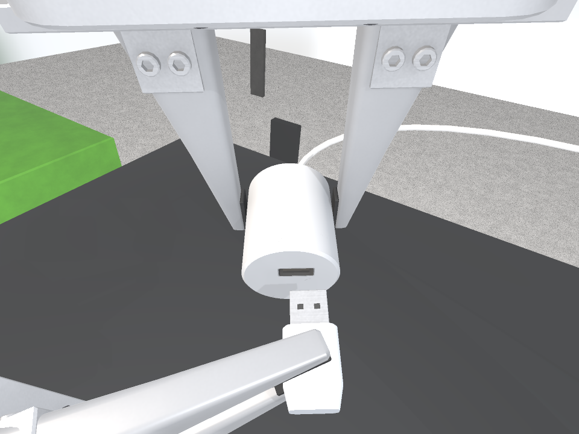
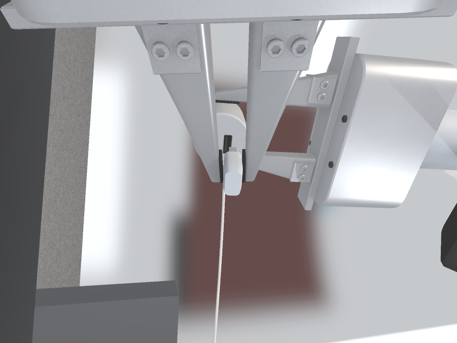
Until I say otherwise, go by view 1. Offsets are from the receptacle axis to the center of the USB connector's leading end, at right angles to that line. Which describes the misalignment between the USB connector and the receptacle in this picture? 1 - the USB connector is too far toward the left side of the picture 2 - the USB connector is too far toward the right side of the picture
2
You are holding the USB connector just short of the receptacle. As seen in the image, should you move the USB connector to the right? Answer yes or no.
No
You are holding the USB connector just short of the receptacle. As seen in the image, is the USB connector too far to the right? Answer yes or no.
Yes
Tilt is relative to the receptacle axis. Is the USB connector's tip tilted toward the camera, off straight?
Yes.
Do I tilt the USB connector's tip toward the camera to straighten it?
No.
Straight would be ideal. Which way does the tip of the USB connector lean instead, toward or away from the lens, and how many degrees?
Toward the lens, 2°
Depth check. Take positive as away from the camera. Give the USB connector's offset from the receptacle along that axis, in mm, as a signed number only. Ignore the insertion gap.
-2.8
